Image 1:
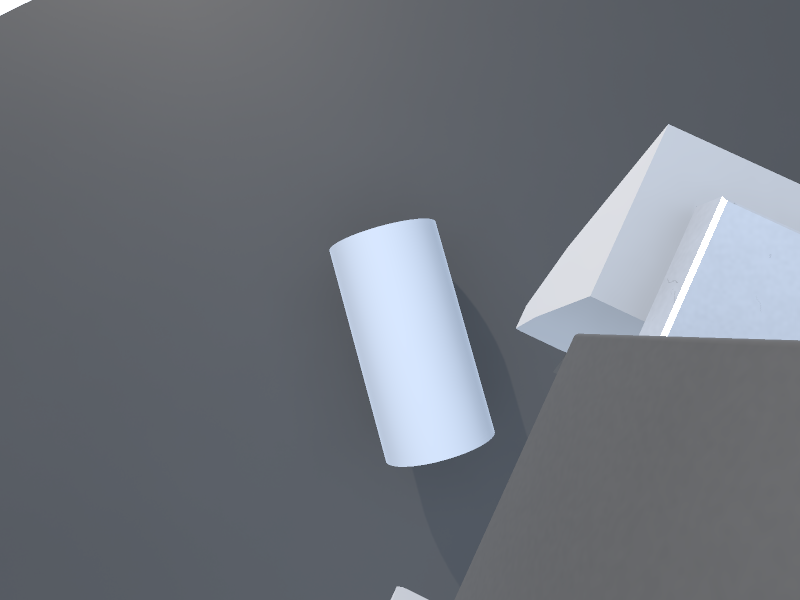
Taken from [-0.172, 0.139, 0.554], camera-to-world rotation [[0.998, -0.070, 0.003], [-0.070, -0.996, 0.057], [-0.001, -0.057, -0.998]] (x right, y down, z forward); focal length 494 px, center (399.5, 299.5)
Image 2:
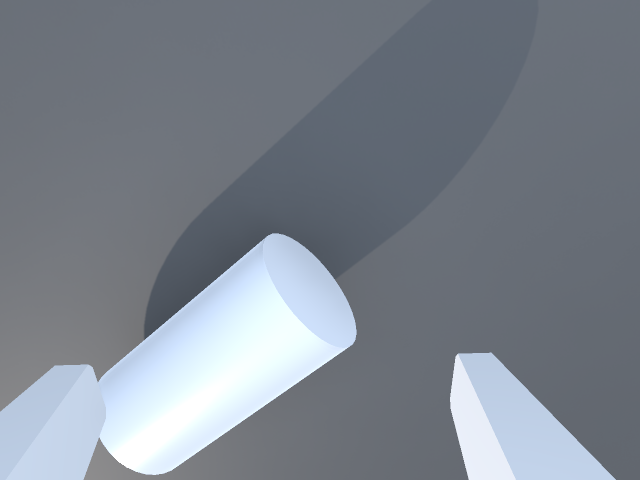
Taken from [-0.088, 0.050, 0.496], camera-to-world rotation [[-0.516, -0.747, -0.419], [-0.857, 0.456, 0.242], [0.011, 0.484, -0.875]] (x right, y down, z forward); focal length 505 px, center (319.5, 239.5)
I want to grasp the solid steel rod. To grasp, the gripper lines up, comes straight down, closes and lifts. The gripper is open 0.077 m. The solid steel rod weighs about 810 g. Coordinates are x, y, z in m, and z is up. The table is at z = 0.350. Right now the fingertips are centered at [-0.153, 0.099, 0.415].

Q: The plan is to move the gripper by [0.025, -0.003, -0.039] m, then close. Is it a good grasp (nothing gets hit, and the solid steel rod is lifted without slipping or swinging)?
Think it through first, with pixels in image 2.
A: Open fingertips: [98, 215] and [389, 206]
Their height above the table: 0.026 m
Way in: clear.
Between the pads: nothing. They close 0.006 m to the side of it.
Answer: No

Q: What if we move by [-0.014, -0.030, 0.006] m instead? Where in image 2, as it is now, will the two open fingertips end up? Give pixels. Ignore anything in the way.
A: [248, 394] and [623, 383]

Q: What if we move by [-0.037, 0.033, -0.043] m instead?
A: [150, 399] and [377, 393]
